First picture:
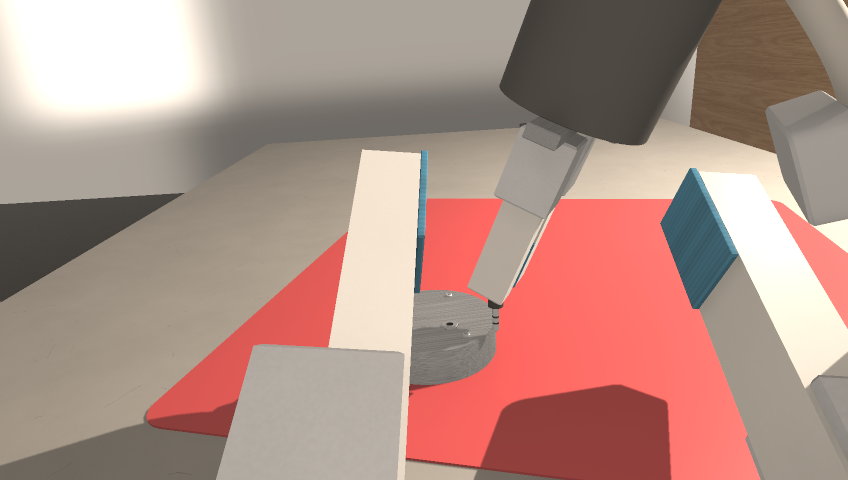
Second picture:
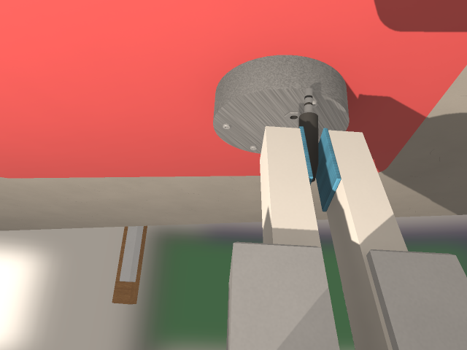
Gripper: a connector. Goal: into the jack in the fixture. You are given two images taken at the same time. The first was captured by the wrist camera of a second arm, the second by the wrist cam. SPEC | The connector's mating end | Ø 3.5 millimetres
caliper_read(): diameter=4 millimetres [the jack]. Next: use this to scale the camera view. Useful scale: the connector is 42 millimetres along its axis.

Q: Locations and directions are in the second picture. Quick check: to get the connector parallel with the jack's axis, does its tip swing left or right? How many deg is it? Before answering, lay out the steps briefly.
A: Tip at (308, 89)
20 mm back along its center line: (308, 129)
If it were straight, that would be at (310, 130)
The difference has a component of 1.7 px left
At about 2.47 px/mm, that's 1.7 / 2.47 = 0.7 mm
Its back end leans asin(0.7 / 20) = 2° that way, so its tip points right
So: 2° left
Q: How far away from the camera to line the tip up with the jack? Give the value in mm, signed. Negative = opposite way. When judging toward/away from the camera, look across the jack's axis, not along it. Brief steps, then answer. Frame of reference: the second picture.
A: The second picture: tip at (308, 89), jack at (293, 117)
The first picture: tip at (495, 330), jack at (449, 324)
Let g be the gap along the axis, d the offset away from the second picture's camera, and s the offset to the right in the second picture
s ≈ 7.2 mm
In the second picture it looks -11.8 mm out along the axis: 0.87 g + 0.5 d - 0.01 s = -11.8
In the first picture it looks 23.9 mm across the axis (right is positive): -0.98 d - 0.18 s = 23.9
Solving: g = 1.3 mm, d = -25.7 mm
So: +25.7
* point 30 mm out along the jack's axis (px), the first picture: (446, 273)
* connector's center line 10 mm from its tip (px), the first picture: (495, 312)
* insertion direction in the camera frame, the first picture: [0.07, 0.94, 0.33]
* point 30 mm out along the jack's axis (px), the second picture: (294, 171)
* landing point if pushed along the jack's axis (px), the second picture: (308, 86)
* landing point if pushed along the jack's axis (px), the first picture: (495, 332)
